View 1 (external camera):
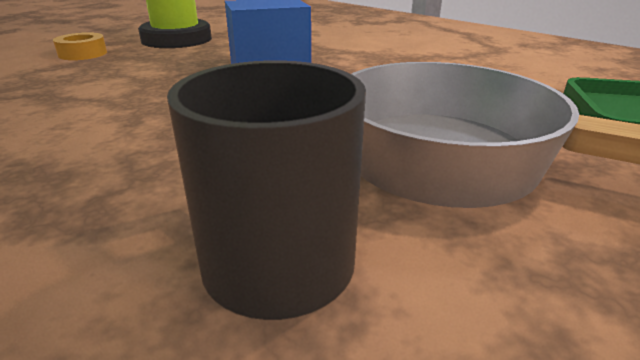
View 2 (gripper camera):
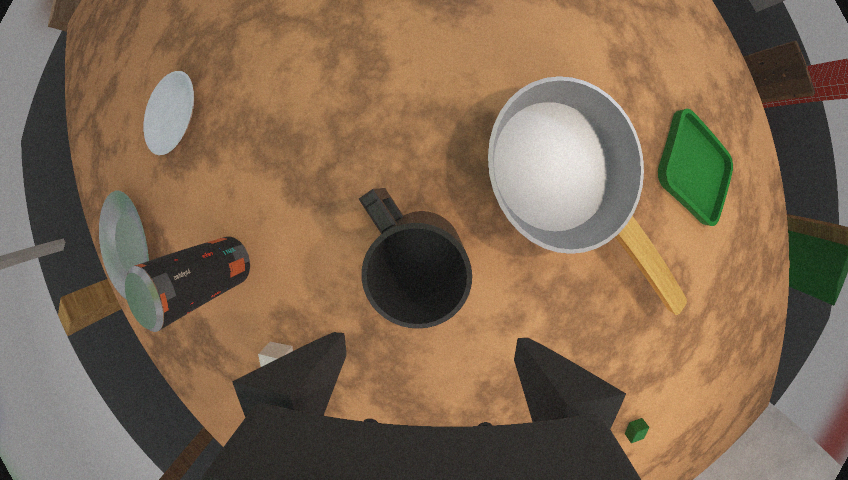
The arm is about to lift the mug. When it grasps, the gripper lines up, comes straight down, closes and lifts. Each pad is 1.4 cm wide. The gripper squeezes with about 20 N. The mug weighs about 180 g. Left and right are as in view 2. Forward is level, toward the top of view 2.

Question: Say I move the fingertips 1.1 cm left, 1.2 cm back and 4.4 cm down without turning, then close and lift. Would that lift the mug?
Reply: No.

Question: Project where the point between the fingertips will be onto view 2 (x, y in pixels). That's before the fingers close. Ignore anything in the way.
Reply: [415, 330]

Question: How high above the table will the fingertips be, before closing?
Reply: 8.2 cm

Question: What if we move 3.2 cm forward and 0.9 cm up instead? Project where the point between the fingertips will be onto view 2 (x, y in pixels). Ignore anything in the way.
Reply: [430, 299]

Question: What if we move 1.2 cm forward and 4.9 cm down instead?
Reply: [431, 293]

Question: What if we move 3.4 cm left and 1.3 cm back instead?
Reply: [368, 366]

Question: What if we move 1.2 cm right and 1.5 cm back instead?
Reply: [453, 371]

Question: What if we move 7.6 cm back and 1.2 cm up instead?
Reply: [428, 456]

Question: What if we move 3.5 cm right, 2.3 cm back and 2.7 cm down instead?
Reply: [485, 357]

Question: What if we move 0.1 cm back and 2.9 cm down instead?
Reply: [431, 326]

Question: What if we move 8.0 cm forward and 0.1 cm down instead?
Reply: [431, 192]
